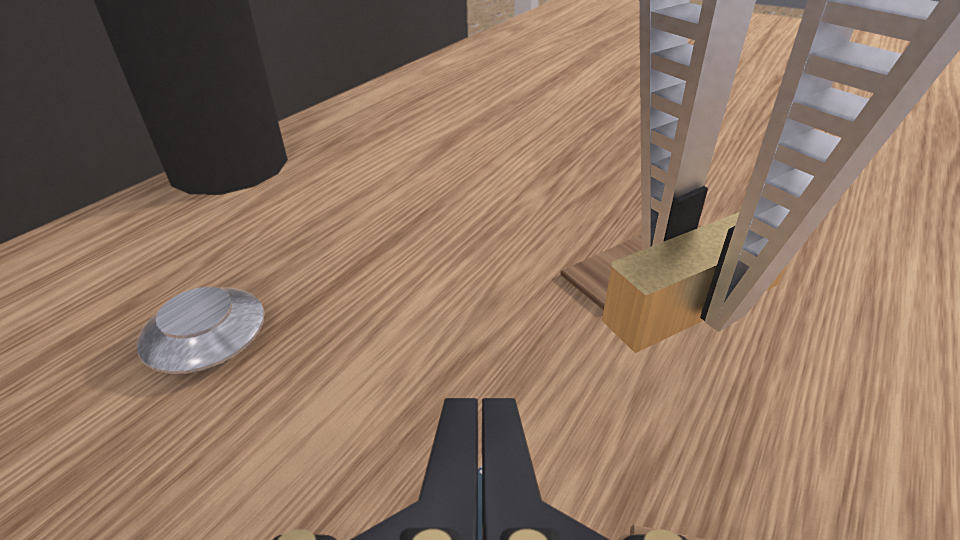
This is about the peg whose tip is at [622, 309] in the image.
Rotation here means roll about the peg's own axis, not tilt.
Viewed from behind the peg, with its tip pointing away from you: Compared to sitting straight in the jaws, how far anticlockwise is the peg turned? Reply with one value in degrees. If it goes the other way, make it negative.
1
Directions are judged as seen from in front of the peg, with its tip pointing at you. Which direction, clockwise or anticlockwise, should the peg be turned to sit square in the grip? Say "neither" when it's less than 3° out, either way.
neither
